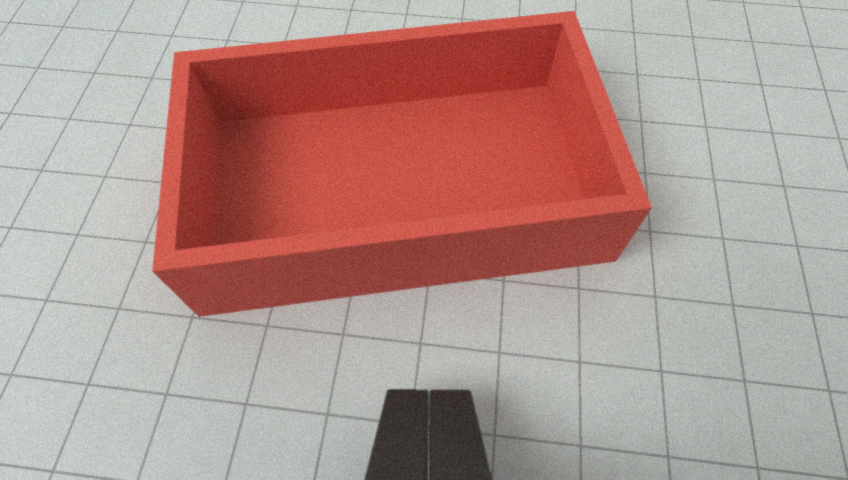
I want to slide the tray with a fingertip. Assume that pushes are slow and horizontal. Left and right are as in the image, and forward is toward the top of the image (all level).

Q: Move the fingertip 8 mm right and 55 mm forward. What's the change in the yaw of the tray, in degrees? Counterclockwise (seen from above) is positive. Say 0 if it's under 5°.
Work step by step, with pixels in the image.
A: The push goes from (428, 416) to (458, 184).
In the image, it goes mostly up.
The center of mass is at (395, 165).
The push's line passes right of the center of mass.
Pushing up, right of the center of mass, turns it counterclockwise.
Answer: 14

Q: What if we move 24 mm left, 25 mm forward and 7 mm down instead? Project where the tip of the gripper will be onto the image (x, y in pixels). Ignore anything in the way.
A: (324, 311)

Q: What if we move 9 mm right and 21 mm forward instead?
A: (471, 316)
